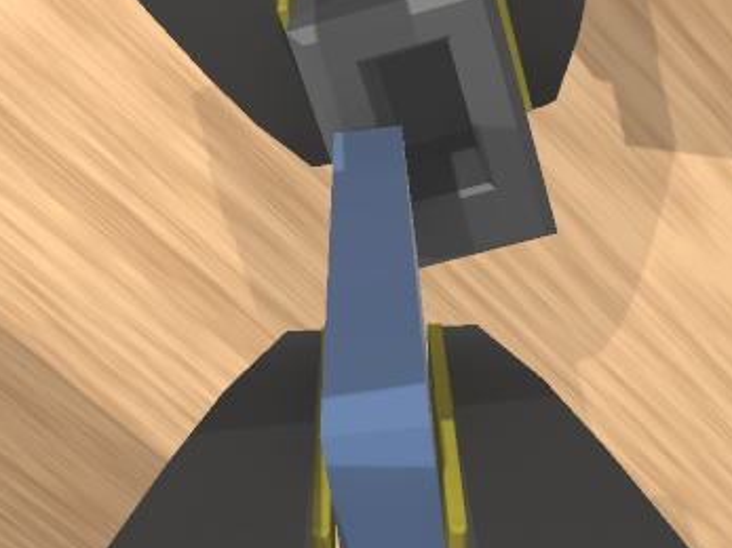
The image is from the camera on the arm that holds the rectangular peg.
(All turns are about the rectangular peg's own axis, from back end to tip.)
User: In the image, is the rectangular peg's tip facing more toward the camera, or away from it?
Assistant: Away
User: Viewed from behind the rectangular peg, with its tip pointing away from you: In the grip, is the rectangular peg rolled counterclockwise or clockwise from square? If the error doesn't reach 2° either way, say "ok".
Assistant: Counterclockwise
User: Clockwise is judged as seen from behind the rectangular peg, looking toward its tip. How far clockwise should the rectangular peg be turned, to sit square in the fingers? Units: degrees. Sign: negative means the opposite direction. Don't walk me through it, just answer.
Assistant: 4.9
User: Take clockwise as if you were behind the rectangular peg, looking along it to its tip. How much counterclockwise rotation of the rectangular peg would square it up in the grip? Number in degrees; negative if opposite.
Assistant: -4.9
